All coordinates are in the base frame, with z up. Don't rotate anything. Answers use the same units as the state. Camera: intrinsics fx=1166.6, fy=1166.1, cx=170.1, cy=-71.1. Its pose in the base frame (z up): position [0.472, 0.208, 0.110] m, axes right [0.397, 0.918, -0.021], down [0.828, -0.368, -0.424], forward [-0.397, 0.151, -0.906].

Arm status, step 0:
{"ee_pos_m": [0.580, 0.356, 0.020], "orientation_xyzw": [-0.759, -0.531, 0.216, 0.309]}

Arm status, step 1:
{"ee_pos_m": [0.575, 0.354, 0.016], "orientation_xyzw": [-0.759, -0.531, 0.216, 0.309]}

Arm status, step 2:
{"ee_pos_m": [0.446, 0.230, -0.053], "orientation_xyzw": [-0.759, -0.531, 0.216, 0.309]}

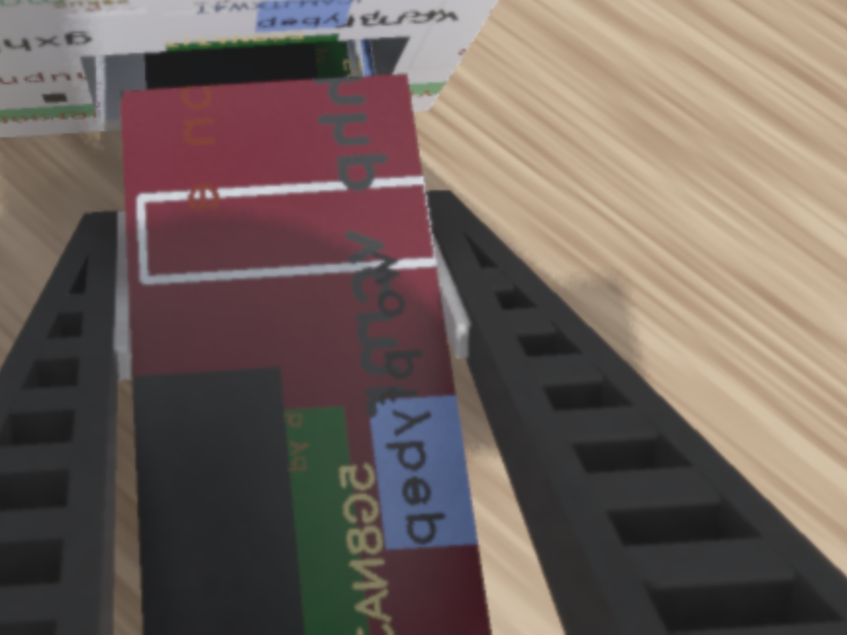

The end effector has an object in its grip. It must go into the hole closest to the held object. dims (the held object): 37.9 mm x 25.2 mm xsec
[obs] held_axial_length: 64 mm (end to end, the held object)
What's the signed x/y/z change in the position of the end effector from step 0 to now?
[-0.134, -0.126, -0.073]
